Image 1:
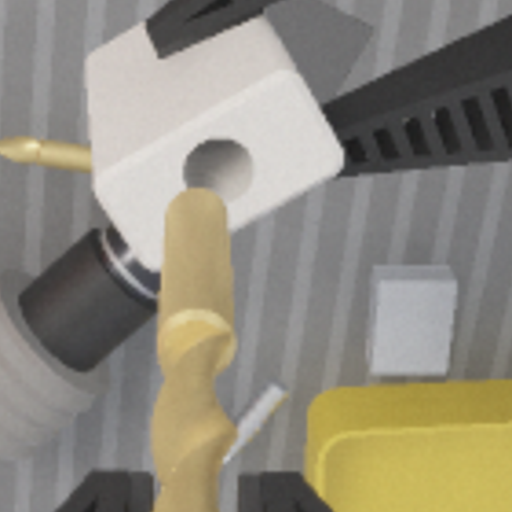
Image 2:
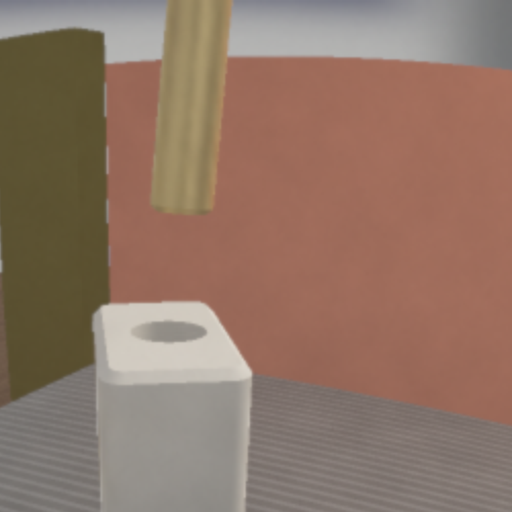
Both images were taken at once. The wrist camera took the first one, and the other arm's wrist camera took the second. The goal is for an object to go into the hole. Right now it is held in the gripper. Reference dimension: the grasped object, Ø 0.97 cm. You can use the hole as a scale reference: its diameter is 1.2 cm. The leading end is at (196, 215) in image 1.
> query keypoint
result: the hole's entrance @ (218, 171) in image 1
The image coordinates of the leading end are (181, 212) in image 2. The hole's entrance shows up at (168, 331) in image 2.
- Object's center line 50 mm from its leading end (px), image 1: (195, 358)
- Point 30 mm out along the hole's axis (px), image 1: (240, 243)
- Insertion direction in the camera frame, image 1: [-0.12, -0.58, 0.81]
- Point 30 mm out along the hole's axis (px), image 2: (169, 138)
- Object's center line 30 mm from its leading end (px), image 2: (197, 25)
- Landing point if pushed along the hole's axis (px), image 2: (180, 322)
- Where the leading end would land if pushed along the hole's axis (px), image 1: (186, 174)
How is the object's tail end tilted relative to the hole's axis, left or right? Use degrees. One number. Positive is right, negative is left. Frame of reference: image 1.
-5
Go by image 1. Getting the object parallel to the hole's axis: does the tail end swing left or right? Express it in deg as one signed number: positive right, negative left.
+5
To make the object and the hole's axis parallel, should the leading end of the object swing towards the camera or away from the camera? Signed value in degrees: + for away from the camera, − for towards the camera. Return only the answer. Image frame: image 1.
-4
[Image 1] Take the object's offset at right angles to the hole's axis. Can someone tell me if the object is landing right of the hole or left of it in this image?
It's landing left of it.
